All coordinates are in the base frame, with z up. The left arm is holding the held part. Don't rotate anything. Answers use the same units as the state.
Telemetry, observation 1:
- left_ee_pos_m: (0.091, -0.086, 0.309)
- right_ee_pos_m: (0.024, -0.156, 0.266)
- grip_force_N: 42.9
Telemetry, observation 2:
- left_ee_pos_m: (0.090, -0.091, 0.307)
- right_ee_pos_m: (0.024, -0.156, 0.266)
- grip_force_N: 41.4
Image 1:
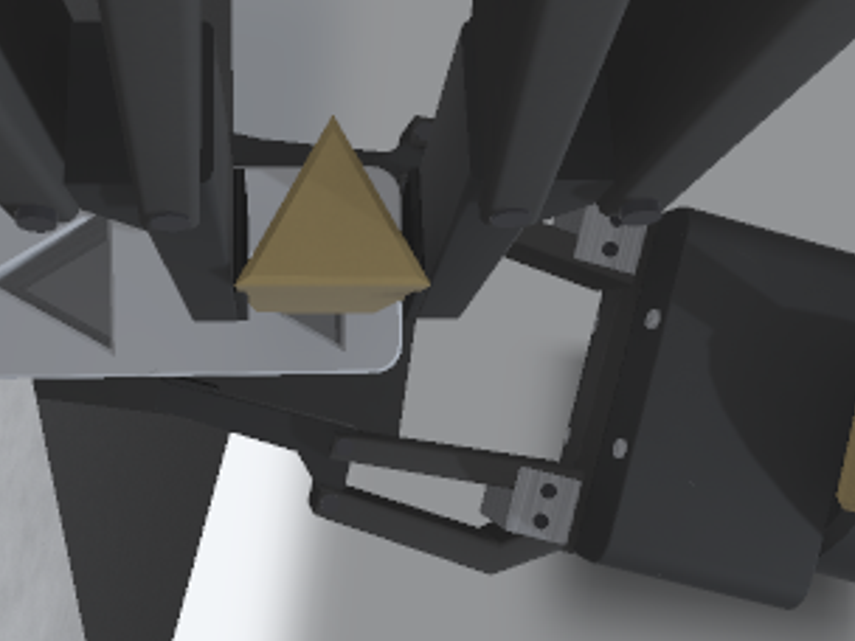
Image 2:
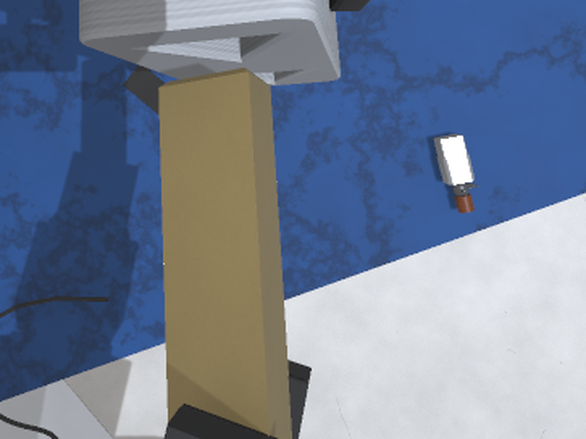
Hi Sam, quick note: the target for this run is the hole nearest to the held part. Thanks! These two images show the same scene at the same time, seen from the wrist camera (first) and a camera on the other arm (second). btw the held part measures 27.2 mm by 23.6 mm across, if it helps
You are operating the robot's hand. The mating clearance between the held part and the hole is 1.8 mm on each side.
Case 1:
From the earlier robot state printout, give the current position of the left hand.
(0.090, -0.091, 0.307)
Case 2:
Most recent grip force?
41.4 N
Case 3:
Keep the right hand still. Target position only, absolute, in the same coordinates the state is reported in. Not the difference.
(0.024, -0.156, 0.266)
